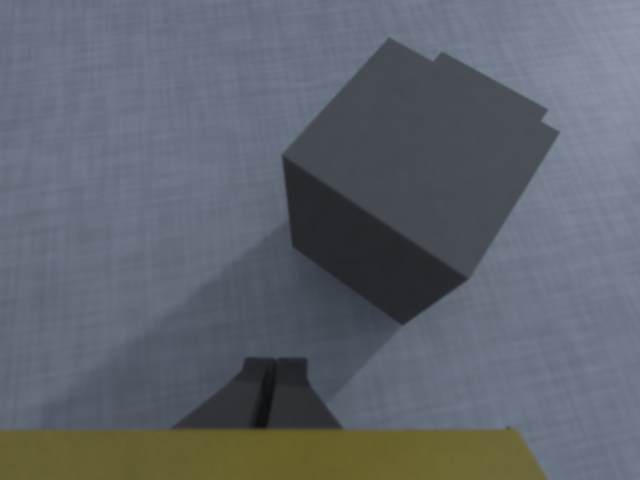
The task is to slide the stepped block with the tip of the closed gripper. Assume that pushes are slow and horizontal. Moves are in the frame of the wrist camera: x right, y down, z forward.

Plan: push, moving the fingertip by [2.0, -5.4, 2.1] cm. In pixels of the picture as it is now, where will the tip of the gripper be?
[338, 197]

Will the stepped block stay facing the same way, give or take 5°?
No

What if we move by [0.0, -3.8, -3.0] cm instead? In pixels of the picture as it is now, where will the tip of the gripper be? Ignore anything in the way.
[262, 243]

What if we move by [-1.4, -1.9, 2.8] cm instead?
[246, 291]

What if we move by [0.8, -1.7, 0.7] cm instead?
[304, 305]

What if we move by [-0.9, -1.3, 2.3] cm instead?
[258, 309]

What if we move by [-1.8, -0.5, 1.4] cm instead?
[227, 337]
